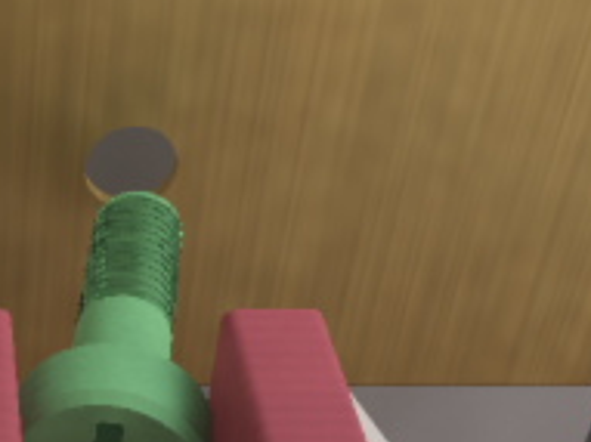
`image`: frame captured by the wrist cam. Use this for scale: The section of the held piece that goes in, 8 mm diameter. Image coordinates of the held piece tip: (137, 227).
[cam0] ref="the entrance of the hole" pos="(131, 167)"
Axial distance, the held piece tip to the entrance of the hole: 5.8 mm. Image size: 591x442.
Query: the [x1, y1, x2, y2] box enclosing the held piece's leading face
[94, 190, 180, 263]
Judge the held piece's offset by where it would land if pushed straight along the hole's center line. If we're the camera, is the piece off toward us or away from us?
away from us
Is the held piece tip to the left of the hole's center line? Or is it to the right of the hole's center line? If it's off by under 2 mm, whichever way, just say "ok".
ok
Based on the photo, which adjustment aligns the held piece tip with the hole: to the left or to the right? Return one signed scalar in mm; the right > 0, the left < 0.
+0.6
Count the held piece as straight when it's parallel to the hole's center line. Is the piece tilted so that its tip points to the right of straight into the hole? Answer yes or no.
yes
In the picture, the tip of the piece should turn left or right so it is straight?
left
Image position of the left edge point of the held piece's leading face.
(95, 233)
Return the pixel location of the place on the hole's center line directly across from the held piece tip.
(138, 200)
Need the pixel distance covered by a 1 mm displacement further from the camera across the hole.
9.5
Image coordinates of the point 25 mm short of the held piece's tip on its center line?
(114, 400)
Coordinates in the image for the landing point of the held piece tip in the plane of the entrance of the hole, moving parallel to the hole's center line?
(130, 194)
